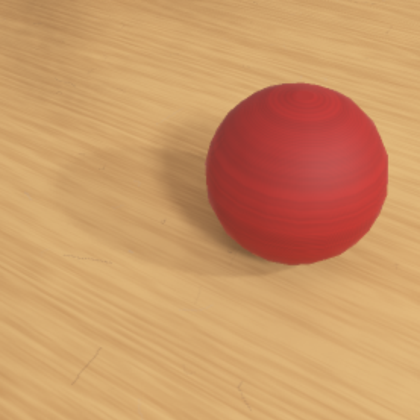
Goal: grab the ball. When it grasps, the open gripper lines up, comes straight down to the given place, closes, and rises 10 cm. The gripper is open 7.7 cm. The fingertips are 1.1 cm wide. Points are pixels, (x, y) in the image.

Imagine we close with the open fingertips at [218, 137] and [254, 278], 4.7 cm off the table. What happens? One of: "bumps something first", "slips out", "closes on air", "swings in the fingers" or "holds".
bumps something first
